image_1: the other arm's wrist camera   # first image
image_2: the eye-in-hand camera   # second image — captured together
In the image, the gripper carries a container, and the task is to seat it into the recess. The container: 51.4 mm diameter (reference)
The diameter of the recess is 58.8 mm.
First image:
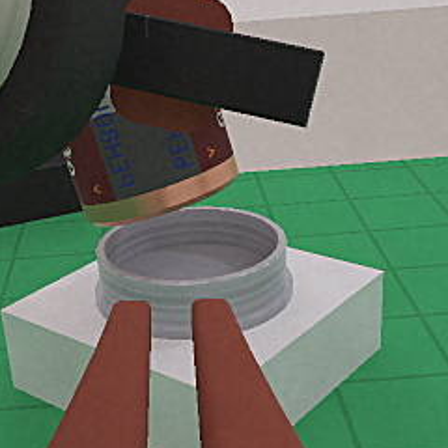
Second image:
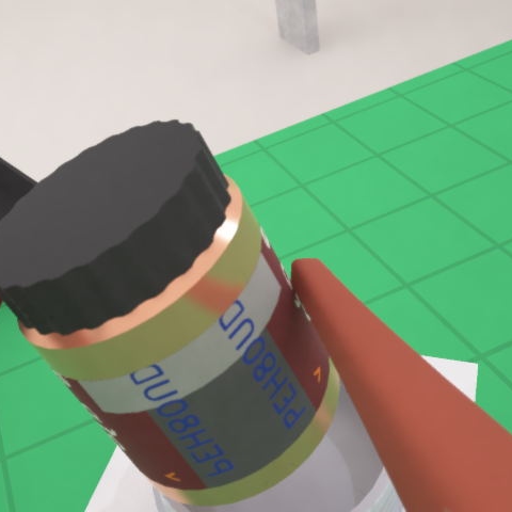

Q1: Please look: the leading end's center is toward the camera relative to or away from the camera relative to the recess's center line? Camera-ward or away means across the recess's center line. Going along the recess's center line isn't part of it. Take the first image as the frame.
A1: toward
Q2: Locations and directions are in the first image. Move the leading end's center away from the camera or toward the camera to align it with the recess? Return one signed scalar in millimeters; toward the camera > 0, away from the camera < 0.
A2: -4
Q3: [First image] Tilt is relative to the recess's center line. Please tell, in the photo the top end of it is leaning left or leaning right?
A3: left
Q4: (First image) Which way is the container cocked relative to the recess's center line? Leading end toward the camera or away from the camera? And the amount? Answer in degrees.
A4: toward, 11 degrees
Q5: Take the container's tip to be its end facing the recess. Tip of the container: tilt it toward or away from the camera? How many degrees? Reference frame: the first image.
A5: Away, 11°
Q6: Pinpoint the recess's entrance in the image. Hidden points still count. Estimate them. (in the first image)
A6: [190, 241]
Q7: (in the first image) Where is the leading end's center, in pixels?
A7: [164, 200]
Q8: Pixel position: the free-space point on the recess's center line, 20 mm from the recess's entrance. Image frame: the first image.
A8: [187, 185]
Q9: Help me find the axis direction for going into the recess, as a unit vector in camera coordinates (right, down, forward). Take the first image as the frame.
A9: [0.07, 0.90, 0.43]
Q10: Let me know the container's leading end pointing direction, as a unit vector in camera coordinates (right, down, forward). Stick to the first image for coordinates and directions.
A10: [0.31, 0.92, 0.25]
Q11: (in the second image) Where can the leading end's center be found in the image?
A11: [236, 410]
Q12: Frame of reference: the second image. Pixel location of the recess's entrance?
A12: [267, 427]
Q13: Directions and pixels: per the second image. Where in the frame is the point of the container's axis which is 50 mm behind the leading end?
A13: [128, 255]
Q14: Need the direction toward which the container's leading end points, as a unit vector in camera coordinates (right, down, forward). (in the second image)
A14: [0.49, 0.74, 0.47]
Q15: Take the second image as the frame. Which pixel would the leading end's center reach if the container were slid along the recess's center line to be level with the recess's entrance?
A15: [246, 452]
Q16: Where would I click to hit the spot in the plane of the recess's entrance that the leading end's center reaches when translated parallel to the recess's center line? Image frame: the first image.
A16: [167, 248]
